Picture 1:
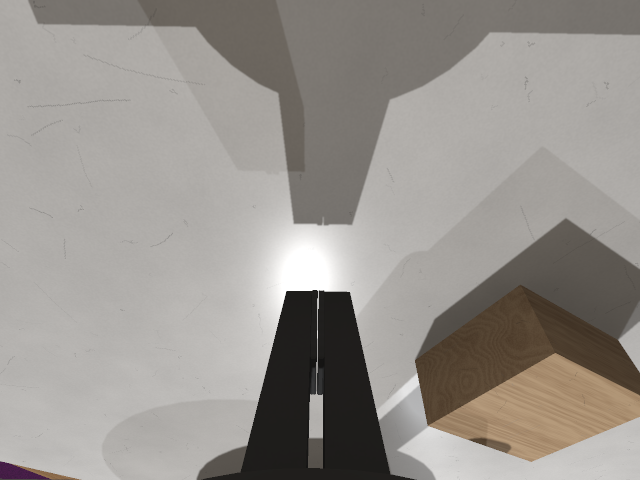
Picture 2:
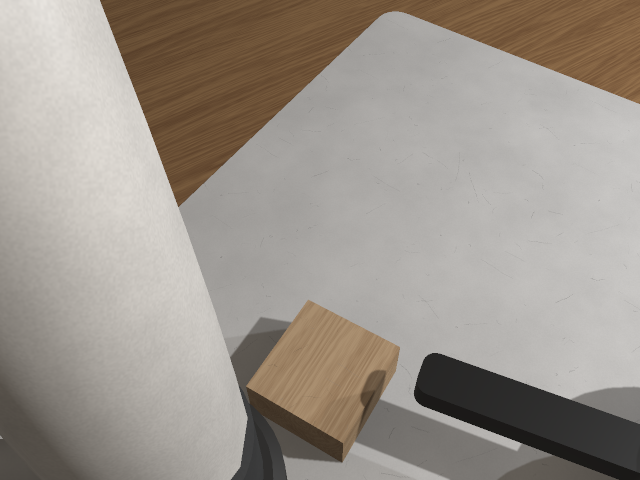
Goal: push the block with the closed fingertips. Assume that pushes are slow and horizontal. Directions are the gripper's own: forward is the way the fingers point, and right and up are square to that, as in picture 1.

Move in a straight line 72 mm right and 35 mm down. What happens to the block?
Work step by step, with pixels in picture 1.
The push goes from [317, 309] to [520, 377].
In picture 1, it goes mostly right.
The center of mass is at [526, 381]. Projected to the push's height, it's at [534, 400].
The push's line passes above the center of mass.
Pushing right, above the center of mass, turns it clockwise.
Answer: It slides, and turns clockwise by about 10° (seen from above).

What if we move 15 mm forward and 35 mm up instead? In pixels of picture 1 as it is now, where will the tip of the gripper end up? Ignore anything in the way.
[320, 181]

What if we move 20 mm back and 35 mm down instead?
[315, 432]

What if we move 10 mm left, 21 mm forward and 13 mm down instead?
[290, 287]
